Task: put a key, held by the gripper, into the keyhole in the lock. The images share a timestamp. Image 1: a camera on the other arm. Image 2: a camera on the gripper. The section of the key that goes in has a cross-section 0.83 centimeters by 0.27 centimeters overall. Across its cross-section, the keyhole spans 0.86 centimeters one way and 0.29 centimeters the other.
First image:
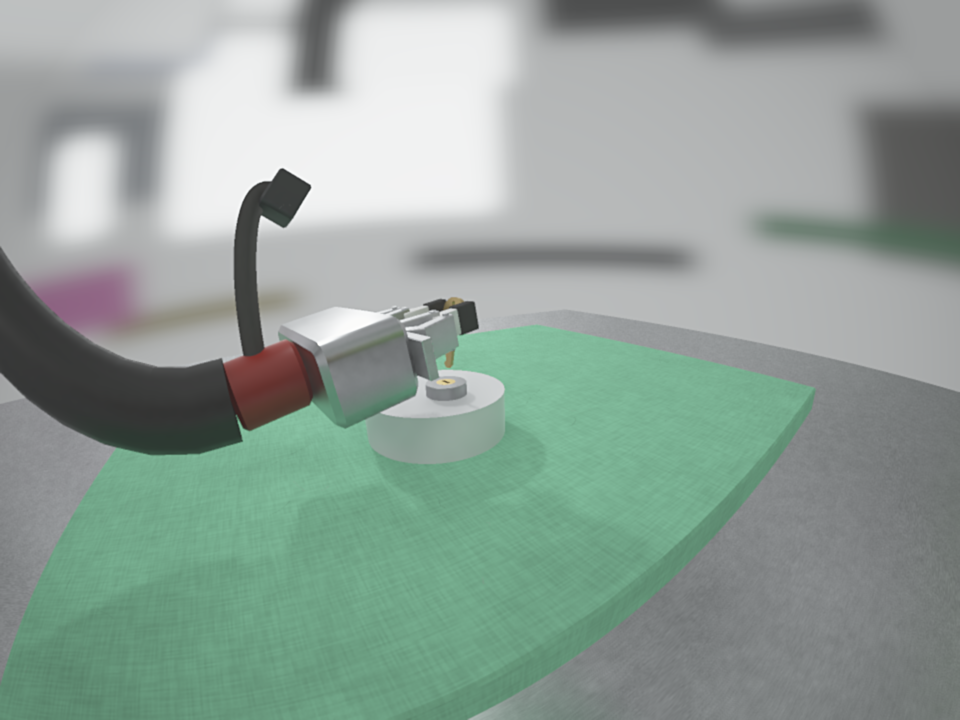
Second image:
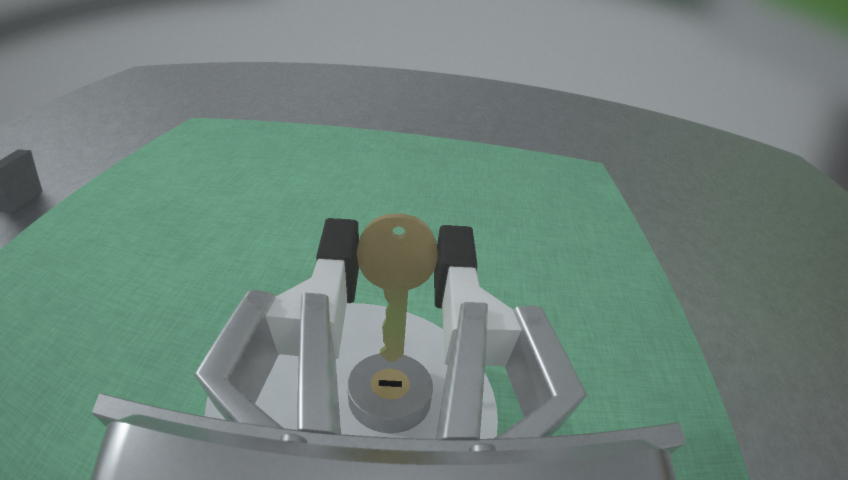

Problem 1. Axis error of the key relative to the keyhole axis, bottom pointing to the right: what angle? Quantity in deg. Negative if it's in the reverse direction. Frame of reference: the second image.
0
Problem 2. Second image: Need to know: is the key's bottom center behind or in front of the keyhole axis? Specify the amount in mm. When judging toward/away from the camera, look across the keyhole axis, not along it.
Behind, 2.9 mm
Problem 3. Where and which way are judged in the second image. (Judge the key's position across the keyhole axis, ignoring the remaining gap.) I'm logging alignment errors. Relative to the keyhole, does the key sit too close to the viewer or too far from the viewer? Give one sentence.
It sits too far from the viewer.
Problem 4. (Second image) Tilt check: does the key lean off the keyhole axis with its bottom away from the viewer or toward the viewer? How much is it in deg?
Toward, 11 degrees
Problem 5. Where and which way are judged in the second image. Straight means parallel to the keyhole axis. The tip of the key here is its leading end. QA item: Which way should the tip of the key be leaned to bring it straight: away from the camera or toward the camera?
The tip should be leaned 11° away from the camera.
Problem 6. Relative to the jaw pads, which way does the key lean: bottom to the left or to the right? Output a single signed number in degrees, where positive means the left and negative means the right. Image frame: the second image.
0
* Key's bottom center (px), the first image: [448, 367]
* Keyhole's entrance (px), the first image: [445, 381]
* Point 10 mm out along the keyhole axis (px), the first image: [445, 369]
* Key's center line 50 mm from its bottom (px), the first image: [455, 301]
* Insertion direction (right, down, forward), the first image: [0.03, 0.97, 0.25]
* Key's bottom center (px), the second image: [391, 359]
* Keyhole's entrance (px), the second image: [390, 383]
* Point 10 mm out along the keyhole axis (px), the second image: [391, 366]
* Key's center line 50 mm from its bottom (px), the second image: [399, 225]
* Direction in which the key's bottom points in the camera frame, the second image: [-0.08, 0.93, 0.37]
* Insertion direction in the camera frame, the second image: [-0.08, 0.83, 0.55]
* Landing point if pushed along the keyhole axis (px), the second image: [390, 377]
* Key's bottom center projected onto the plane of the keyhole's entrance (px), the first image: [448, 381]
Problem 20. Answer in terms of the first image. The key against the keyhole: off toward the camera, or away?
away
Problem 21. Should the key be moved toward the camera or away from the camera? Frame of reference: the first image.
toward the camera
